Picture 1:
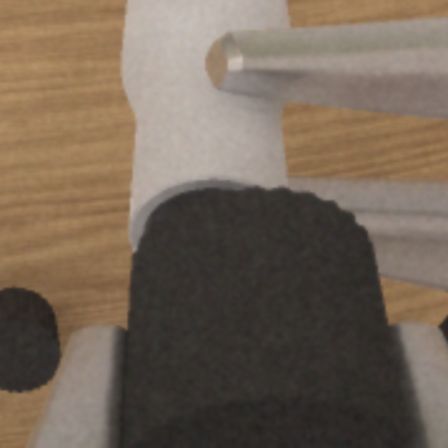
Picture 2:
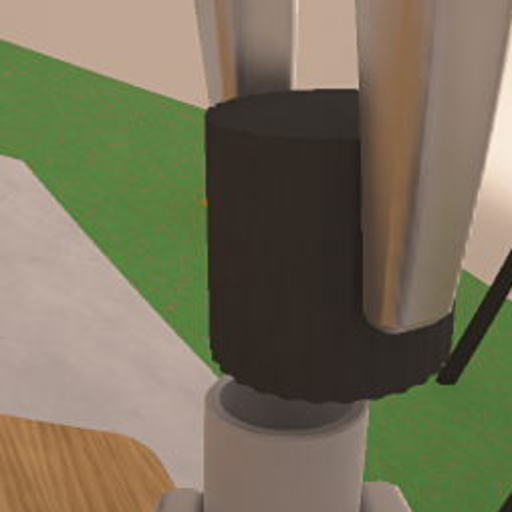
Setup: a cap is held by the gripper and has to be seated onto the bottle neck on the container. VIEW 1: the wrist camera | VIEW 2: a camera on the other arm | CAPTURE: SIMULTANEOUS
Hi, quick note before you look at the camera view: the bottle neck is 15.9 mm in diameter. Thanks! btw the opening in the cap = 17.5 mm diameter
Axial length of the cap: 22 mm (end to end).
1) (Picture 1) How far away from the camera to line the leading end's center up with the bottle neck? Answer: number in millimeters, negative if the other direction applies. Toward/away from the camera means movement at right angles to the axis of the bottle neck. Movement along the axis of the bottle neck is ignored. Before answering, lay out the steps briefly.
Picture 1: leading end at (252, 270), bottle neck at (210, 236)
Picture 2: leading end at (330, 343), bottle neck at (286, 397)
Let g be the gap along the axis, d the offset away from picture 1's camera, and s the offset to the right in picture 1
s ≈ 3.8 mm
In picture 1 it looks 3.3 mm out along the axis: 0.71 g + 0.71 d - 0.02 s = 3.3
In picture 2 it looks 5.0 mm out along the axis: 0.88 g - 0.26 d - 0.4 s = 5.0
Solving: g = 6.8 mm, d = -2.0 mm
Final answer: +2.0
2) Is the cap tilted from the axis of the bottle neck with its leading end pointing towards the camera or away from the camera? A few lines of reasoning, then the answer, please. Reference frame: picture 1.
Leading end at (252, 270)
10 mm back along its center line: (258, 355)
If it were straight, that would be at (257, 353)
The difference has a component of 2.3 px away from the camera
At about 7.09 px/mm, that's 2.3 / 7.09 = 0.3 mm
Its tail end leans asin(0.3 / 10) = 2° that way, so its leading end points towards the camera
Final answer: towards
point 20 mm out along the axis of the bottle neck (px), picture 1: (212, 397)
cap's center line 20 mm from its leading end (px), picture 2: (334, 132)
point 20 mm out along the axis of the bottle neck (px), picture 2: (293, 201)
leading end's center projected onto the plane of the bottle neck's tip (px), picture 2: (327, 408)
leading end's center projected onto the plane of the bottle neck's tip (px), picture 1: (249, 219)
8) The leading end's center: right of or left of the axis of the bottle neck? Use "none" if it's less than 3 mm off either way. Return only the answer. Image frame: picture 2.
right
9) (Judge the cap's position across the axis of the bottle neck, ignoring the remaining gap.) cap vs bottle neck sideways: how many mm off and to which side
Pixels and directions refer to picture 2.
3.9 mm, right
